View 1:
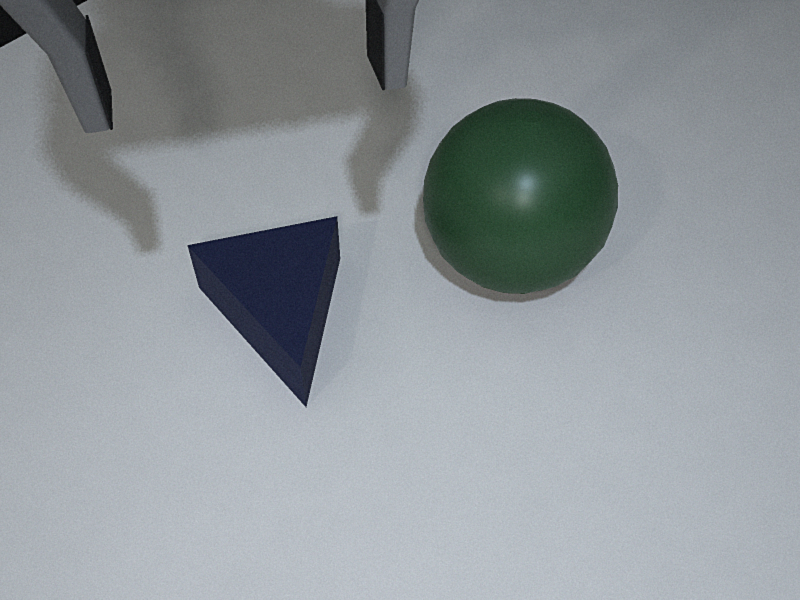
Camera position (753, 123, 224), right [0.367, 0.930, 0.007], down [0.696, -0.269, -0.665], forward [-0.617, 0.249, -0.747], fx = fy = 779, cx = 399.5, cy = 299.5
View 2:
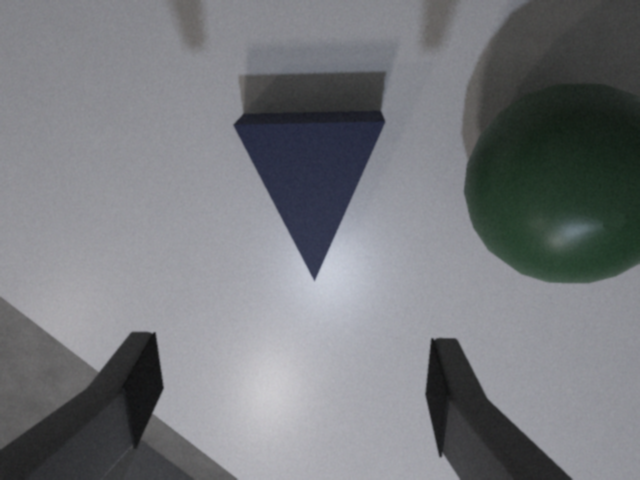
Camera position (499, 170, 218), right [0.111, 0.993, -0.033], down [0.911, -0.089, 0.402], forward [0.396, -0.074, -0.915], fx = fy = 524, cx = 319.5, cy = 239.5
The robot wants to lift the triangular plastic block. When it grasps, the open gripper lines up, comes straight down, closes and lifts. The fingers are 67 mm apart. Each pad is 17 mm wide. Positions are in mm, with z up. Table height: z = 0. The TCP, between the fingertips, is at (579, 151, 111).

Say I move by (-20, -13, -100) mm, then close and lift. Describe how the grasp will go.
A finger hits the triangular plastic block on the way in.
